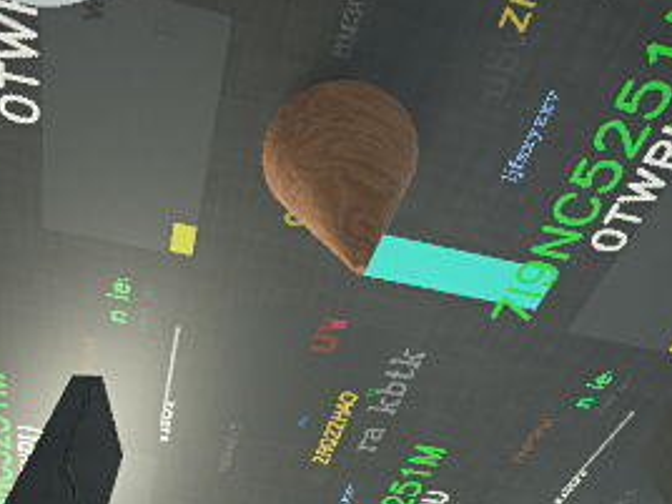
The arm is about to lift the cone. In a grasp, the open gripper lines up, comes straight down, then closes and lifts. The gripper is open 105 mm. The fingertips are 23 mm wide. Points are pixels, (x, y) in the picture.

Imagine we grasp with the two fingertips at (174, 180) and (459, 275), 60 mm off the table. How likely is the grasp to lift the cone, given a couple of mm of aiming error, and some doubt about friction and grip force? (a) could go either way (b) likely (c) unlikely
b
